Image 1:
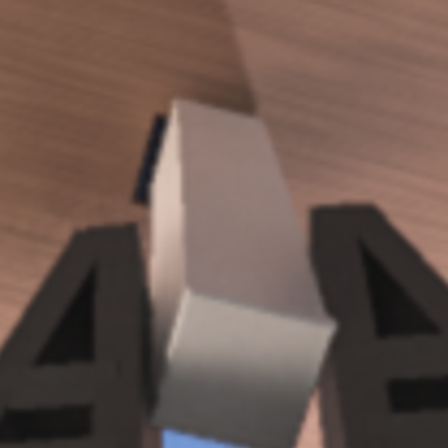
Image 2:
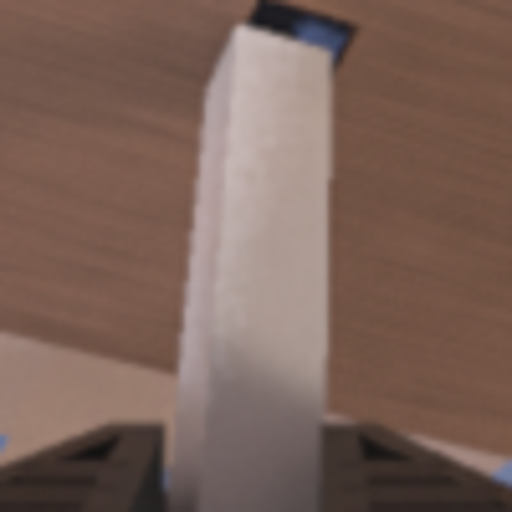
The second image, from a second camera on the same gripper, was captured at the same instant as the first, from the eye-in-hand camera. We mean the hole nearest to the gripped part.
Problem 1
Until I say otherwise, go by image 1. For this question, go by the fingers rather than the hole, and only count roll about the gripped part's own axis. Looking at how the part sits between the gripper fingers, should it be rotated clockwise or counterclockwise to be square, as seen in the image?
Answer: Counterclockwise

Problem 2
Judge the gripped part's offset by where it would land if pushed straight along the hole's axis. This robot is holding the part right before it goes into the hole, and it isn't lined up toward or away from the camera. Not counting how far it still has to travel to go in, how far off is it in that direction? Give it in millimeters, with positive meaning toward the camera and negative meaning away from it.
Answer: +1.9 mm

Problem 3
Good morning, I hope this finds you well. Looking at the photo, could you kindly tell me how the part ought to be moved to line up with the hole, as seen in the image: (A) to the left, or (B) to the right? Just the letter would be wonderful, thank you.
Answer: A

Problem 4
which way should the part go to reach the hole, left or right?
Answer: left

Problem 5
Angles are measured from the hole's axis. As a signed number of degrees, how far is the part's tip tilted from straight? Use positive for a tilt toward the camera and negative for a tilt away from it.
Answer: -2°
